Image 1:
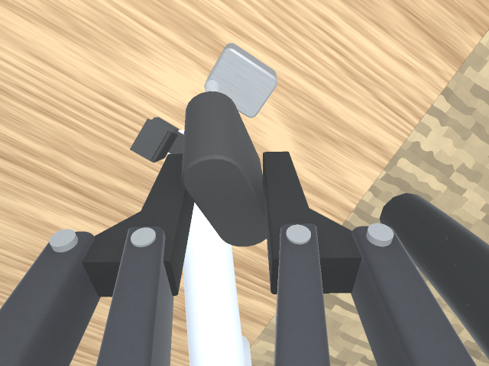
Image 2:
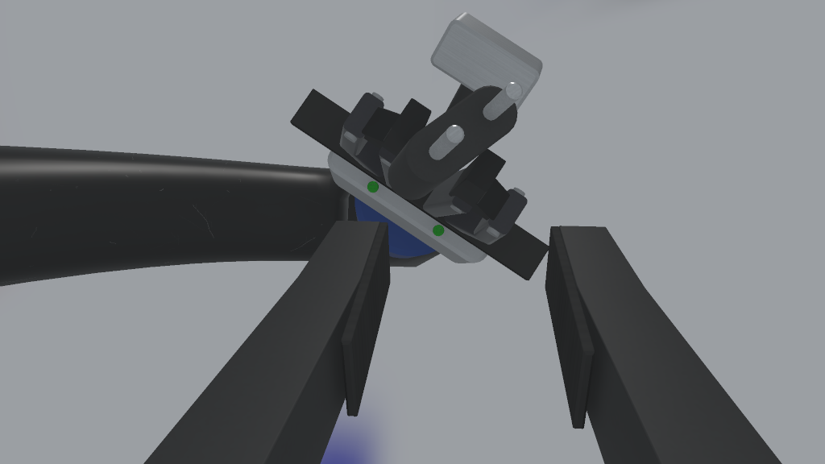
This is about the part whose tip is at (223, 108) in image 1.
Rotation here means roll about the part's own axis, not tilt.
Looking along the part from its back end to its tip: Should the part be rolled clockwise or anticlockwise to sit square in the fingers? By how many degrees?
19° clockwise
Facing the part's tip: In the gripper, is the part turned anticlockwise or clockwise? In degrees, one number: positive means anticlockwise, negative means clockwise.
-19
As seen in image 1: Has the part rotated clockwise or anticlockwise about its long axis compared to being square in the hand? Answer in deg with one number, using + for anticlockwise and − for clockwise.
19
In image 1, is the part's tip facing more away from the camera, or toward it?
away
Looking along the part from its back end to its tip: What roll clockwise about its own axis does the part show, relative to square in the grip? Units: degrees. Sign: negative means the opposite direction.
-19
